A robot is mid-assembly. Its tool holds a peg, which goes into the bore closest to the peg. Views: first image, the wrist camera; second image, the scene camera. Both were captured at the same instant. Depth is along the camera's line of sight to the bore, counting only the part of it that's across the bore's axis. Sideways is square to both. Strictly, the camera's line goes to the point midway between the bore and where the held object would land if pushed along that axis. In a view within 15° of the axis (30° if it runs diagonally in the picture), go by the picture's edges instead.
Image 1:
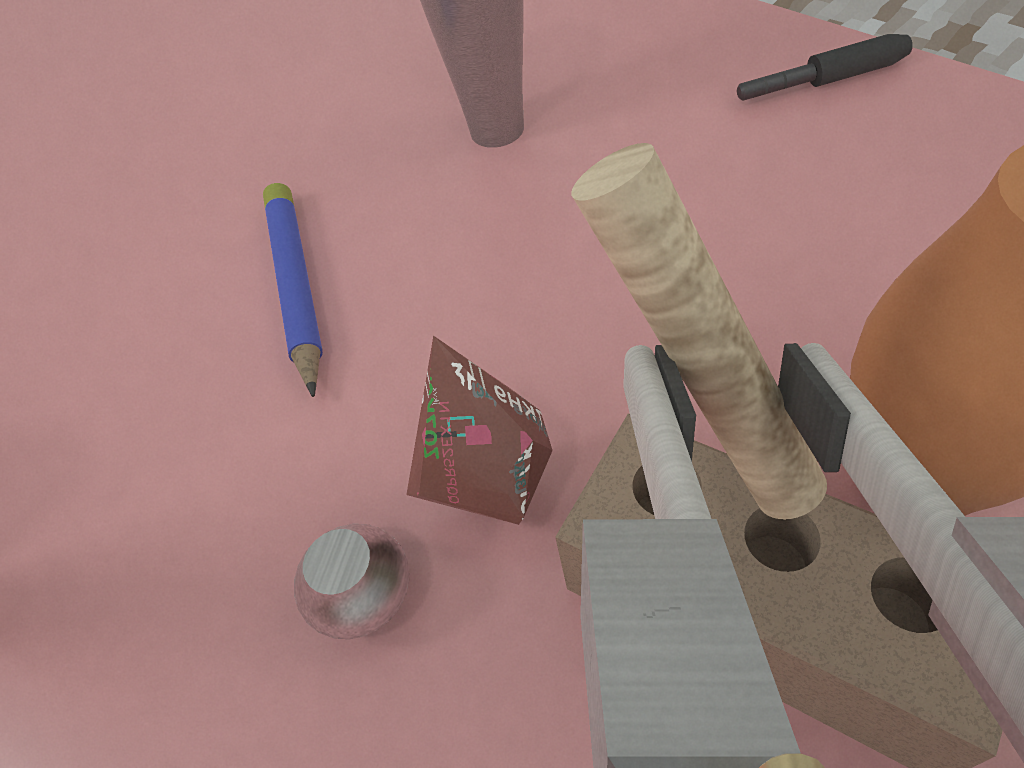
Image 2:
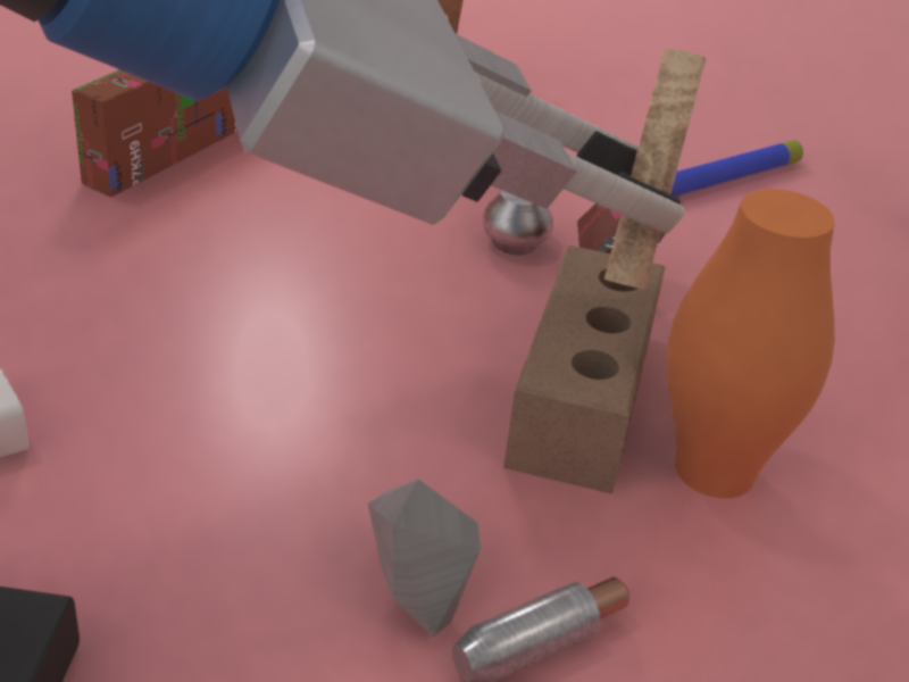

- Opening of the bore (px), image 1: [782, 536]
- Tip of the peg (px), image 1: [791, 490]
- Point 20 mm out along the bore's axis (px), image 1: [797, 493]
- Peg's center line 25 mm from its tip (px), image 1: [742, 404]
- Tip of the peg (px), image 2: [624, 283]
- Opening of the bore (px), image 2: [608, 319]
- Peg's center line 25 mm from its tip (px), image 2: [644, 209]
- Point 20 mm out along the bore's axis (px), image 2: [617, 270]
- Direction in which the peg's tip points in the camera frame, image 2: [-0.24, 0.96, 0.12]
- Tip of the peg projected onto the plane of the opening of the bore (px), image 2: [617, 319]
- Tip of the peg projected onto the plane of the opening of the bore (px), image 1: [780, 521]
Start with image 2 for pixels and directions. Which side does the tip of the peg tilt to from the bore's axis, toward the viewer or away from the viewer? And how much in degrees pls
30° toward
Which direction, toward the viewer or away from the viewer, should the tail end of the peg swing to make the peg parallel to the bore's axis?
Toward
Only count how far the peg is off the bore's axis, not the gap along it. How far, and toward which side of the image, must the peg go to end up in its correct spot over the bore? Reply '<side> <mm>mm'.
left 3mm
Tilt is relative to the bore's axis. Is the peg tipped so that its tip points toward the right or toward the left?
Its tip points toward the left.
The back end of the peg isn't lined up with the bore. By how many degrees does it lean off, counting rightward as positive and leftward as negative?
+3°
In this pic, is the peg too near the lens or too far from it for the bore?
Too far
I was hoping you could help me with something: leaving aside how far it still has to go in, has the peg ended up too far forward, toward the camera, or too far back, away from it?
back
